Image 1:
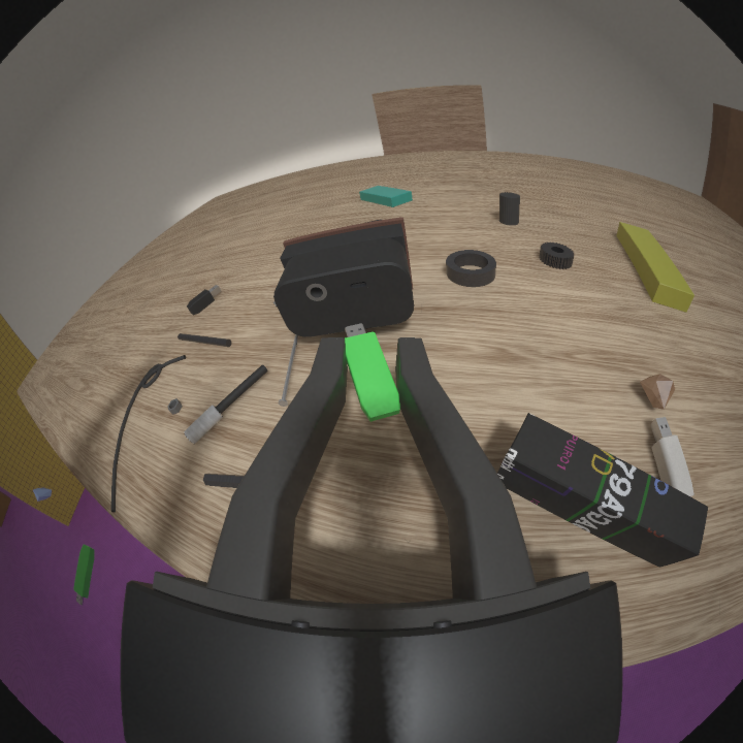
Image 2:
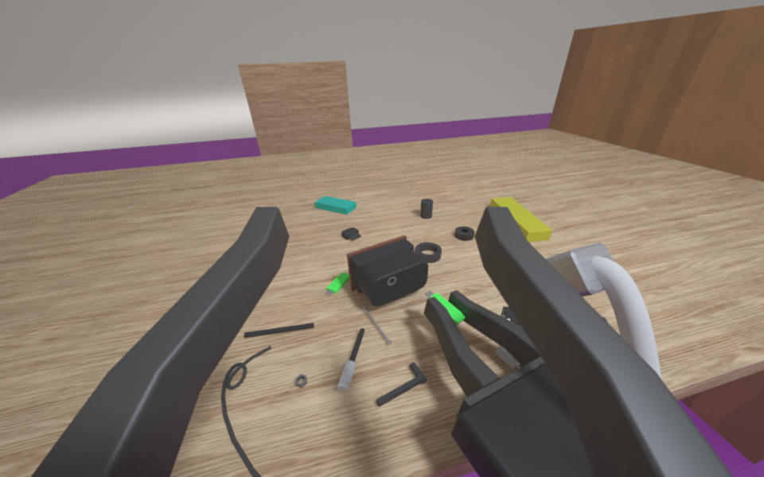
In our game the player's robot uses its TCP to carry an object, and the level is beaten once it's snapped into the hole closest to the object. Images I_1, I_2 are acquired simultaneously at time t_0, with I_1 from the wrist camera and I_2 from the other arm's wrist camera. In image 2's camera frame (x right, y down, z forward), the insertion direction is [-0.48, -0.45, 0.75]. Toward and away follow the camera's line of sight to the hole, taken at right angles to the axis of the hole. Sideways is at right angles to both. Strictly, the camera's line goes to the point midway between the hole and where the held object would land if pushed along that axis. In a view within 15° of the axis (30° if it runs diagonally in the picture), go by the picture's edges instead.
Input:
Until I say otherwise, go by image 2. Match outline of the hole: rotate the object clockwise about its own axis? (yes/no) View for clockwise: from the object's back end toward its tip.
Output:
no

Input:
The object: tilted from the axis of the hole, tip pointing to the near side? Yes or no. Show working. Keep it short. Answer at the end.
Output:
If it were straight, the object would be seen about 55° from end-on
It's seen about 76° from end-on
Its back end leans 76 - 55 = 21° to the far side, so its tip points to the near side
=> yes

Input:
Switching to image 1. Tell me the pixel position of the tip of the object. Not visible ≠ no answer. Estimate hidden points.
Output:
[353, 326]

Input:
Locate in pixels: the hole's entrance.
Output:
[358, 284]

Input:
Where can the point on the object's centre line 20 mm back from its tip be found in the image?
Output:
[366, 363]

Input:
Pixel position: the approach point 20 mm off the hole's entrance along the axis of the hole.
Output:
[356, 307]

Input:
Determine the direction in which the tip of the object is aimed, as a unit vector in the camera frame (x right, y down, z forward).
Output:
[-0.29, -0.83, 0.47]

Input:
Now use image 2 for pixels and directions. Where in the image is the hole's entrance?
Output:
[409, 274]

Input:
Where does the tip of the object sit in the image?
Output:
[427, 292]

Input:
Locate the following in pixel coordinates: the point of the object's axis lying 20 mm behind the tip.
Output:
[442, 305]

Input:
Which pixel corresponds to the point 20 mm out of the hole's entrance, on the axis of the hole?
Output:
[419, 284]

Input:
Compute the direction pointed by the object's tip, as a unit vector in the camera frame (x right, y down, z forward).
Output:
[-0.68, -0.56, 0.47]

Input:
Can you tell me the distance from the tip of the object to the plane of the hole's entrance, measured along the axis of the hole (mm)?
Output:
34.6

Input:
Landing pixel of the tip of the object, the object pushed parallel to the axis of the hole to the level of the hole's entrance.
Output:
[408, 274]

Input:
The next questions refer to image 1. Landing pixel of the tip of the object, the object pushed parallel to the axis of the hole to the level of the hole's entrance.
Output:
[356, 284]
